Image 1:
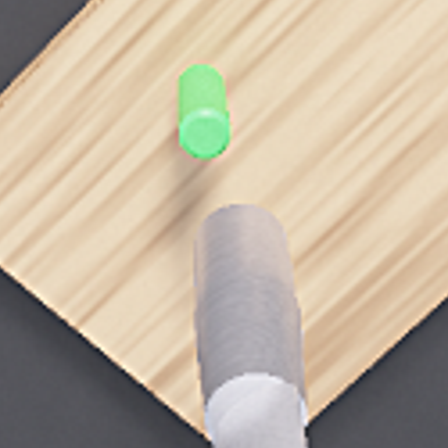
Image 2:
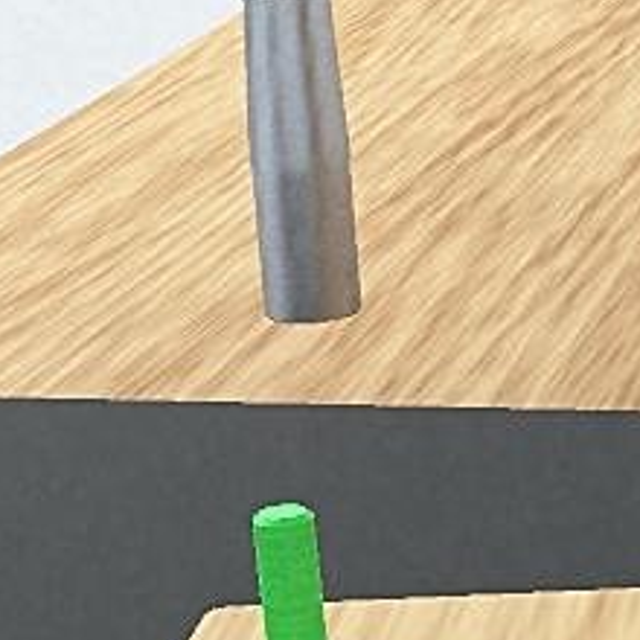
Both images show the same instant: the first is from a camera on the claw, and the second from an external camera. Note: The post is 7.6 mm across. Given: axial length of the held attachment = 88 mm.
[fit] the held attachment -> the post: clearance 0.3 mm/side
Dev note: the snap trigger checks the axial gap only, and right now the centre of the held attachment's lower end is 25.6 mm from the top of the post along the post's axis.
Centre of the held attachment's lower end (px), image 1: x=240, y=245
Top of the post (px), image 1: x=205, y=136
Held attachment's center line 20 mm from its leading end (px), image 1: x=247, y=323
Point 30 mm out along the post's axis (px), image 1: x=212, y=213
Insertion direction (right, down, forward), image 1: [-0.04, -0.34, 0.94]
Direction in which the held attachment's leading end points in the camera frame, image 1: [-0.02, -0.39, 0.92]
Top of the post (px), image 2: x=282, y=511
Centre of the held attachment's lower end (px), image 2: x=313, y=311
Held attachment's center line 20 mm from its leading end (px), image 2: x=299, y=149
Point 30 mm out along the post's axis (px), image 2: x=256, y=275
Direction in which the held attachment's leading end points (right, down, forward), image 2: [0.04, 0.93, 0.37]
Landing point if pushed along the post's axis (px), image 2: x=334, y=513
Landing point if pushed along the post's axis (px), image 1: x=231, y=175
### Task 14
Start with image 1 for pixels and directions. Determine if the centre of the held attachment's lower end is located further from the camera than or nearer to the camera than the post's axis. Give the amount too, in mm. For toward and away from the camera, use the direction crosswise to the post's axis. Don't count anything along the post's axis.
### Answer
6 mm further
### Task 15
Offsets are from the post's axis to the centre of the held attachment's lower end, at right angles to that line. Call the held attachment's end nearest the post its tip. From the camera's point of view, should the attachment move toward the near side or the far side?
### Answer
Toward the near side.
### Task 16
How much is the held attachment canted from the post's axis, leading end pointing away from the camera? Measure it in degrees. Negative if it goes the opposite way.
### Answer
-3
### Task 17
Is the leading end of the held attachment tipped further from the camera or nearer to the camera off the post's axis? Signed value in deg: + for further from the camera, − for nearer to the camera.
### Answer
-3
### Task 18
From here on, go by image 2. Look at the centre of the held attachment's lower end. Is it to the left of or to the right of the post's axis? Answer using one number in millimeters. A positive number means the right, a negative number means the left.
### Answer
6
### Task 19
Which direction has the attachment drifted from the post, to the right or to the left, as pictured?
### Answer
It has drifted to the right.
